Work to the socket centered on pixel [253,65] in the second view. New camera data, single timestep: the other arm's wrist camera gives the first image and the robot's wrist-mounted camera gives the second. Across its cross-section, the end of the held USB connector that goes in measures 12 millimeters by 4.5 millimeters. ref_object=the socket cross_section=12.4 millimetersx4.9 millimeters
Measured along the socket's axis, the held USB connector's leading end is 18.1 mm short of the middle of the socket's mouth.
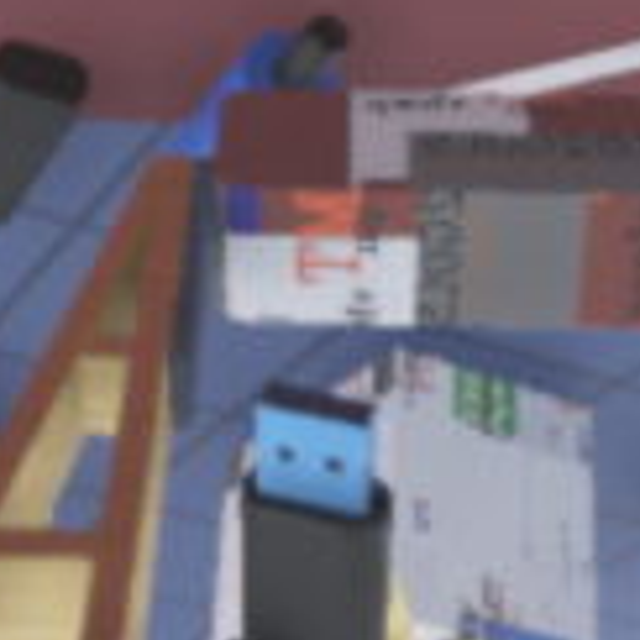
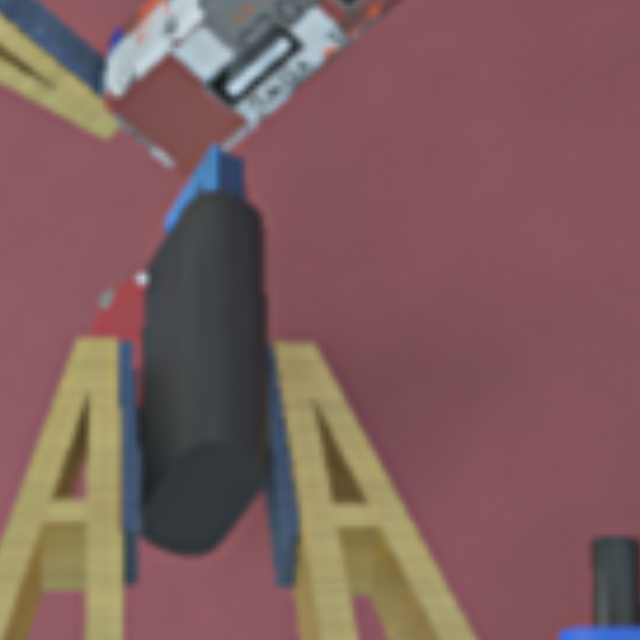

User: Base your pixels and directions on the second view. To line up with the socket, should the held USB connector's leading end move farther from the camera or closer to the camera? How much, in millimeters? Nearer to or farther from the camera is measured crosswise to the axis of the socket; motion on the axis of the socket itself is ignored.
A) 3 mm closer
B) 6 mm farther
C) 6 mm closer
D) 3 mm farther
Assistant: C
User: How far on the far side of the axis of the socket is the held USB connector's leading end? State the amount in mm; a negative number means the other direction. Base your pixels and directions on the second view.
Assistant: 6
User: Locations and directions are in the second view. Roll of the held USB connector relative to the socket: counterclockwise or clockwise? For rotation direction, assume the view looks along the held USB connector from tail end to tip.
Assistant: counterclockwise
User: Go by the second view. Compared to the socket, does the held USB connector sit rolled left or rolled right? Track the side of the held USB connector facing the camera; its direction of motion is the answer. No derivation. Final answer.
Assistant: left
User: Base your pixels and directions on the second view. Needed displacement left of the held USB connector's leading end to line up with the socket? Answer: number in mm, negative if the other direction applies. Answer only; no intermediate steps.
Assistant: -6
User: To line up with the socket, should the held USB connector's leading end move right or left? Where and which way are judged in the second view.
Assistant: right
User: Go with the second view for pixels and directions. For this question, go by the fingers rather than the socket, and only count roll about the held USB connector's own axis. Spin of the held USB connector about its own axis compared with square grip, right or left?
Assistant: right
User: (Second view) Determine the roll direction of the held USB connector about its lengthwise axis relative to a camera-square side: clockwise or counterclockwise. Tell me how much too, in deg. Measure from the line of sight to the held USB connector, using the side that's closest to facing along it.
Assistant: clockwise, 27 deg
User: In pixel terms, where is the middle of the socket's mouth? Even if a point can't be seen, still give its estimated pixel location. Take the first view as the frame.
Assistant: (407, 267)
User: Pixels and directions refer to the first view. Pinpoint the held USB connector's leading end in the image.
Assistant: (316, 403)
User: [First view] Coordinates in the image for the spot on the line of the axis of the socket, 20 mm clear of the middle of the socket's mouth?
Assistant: (401, 422)
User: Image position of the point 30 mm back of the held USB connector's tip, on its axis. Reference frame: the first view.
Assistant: (315, 610)
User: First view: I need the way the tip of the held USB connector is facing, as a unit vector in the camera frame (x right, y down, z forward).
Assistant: [0.01, -0.85, -0.52]
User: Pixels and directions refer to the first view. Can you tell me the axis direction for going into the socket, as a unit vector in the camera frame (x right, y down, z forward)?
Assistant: [0.02, -0.85, -0.52]
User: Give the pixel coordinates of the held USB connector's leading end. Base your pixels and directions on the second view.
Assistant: (205, 189)
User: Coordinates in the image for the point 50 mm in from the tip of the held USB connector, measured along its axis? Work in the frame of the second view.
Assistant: (201, 475)
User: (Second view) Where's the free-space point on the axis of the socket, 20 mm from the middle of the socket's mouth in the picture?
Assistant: (256, 150)
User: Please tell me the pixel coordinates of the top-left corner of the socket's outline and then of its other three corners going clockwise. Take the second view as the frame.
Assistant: (204, 84), (276, 20), (304, 45), (232, 109)
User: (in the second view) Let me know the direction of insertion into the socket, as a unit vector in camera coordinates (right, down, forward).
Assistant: [0.07, -0.61, 0.79]
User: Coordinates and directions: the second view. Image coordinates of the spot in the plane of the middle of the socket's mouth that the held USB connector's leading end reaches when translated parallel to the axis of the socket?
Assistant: (206, 112)
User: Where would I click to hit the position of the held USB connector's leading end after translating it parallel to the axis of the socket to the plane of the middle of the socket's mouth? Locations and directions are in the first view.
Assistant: (318, 262)
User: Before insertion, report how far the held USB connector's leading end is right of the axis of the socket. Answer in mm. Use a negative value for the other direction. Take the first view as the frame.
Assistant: -9
